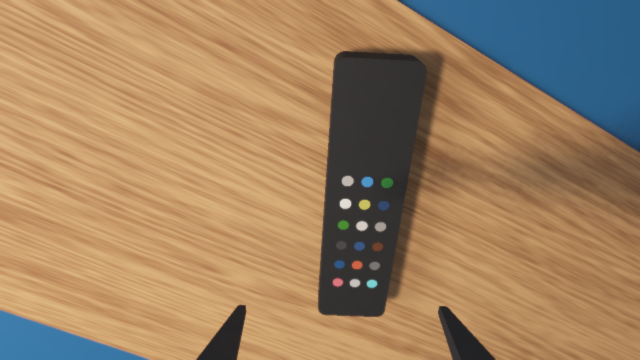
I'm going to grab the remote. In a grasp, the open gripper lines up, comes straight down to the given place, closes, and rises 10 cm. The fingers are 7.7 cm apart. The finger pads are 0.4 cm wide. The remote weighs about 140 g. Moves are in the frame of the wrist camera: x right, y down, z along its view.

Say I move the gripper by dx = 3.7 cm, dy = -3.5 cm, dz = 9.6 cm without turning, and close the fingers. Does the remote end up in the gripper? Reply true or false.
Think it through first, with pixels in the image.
Open fingertips: (331, 205) and (450, 205)
Their height above the table: 1.3 cm
Way in: a finger hits the remote at (331, 212).
Answer: false

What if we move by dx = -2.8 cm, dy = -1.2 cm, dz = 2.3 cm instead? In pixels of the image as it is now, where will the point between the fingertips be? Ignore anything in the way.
(277, 266)

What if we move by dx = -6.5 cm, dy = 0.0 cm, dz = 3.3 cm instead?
(203, 286)
